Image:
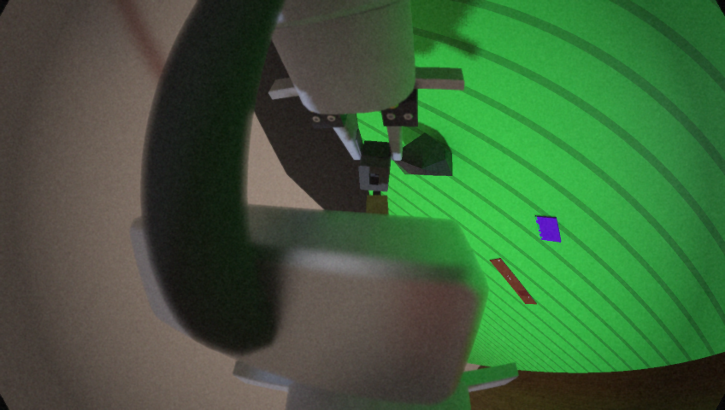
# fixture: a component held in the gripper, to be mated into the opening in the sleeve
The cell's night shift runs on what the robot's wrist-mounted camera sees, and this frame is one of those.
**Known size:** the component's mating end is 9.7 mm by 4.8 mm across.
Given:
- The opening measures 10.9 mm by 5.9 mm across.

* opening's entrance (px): (373, 179)
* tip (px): (376, 197)
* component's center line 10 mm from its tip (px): (376, 207)
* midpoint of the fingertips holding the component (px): (377, 253)
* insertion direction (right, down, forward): [0.15, -0.82, 0.55]
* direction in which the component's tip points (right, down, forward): [0.03, -0.60, 0.80]
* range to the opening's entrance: 16.0 cm
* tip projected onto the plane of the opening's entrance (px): (378, 181)
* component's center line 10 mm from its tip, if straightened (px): (374, 211)
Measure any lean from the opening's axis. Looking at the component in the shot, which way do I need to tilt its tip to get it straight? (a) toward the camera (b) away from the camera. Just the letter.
a
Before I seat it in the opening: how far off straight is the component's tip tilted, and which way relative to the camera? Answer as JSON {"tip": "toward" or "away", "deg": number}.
{"tip": "away", "deg": 19.5}
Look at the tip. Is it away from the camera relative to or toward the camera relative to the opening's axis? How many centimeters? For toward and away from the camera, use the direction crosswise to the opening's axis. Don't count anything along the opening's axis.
away, 0.10 cm
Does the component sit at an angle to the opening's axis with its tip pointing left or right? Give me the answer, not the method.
left
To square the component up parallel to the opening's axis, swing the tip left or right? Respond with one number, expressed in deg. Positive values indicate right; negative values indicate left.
+5.2
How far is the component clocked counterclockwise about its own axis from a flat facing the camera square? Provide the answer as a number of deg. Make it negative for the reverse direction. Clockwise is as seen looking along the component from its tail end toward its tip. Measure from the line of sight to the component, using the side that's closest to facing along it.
-2.3
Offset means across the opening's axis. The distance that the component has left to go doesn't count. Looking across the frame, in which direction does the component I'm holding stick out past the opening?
To the right.
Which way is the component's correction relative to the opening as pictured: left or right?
Left
